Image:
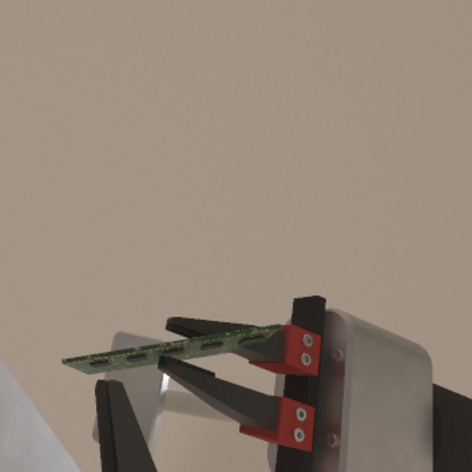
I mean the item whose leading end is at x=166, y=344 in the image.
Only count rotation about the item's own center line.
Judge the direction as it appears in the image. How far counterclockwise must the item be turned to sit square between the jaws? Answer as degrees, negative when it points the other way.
-23

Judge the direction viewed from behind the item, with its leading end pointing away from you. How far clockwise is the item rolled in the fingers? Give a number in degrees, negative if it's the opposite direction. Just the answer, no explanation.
23

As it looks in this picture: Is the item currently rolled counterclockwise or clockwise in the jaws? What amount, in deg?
Counterclockwise, 23°

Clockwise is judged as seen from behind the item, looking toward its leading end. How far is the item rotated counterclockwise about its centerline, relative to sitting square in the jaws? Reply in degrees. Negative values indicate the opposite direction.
-23
